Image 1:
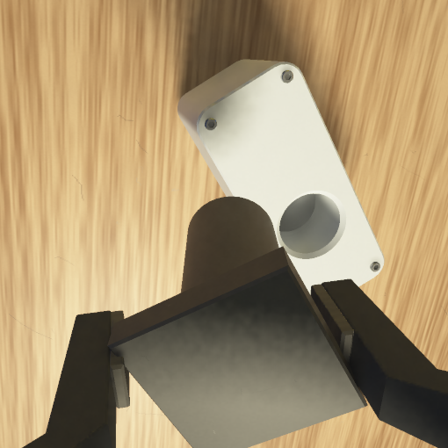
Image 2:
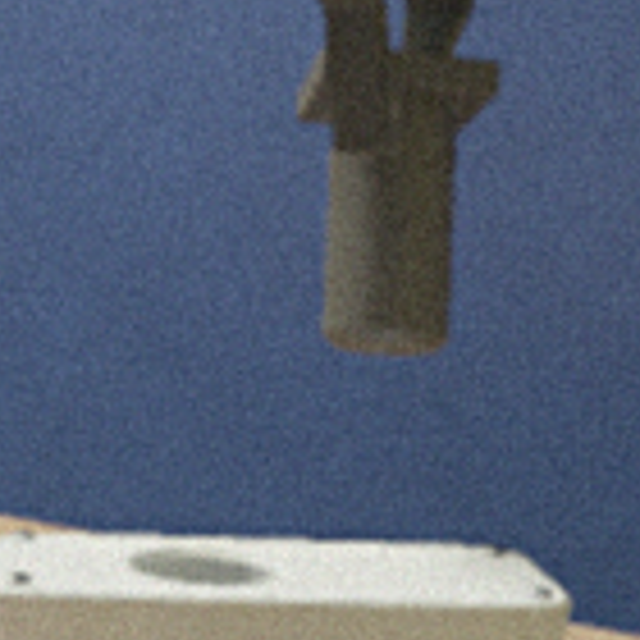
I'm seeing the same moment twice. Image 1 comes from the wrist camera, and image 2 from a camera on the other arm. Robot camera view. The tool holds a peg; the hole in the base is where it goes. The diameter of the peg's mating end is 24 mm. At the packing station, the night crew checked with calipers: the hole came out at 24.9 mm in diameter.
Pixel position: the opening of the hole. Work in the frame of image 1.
[311, 225]

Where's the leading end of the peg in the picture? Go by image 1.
[230, 232]

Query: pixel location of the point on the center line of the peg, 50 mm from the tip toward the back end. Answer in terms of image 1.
[240, 364]

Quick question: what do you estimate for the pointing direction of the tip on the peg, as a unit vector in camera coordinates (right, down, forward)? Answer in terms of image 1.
[0.03, -0.43, 0.90]

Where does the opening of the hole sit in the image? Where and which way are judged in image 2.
[208, 565]

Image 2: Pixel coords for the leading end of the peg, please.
[385, 348]

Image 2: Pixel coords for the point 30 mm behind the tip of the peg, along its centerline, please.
[391, 192]

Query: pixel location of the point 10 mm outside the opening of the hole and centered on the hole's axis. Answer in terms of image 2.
[211, 508]

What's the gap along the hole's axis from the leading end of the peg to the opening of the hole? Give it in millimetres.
35.6 mm

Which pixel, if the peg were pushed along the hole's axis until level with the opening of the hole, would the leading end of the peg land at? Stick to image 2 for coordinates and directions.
[373, 534]

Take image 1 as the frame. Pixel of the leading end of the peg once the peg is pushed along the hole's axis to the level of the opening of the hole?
[205, 194]

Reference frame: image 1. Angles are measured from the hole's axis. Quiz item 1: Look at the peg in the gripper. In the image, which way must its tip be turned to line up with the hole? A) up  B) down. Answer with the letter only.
B

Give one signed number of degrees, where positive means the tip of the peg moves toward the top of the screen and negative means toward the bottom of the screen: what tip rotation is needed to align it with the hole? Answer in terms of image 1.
-5.1

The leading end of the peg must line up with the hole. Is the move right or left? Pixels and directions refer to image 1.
Right

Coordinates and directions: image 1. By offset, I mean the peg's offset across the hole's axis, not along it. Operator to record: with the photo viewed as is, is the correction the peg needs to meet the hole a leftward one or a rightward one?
Rightward

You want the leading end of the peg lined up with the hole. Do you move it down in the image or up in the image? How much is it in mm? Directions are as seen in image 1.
Down, 15.0 mm

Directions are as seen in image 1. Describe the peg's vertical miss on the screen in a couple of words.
Too far up

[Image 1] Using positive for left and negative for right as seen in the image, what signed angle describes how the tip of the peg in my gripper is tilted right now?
-12.1°

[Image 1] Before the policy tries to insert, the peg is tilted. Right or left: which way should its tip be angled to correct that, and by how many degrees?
Left, 12.1 degrees

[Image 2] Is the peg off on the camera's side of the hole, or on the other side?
the other side
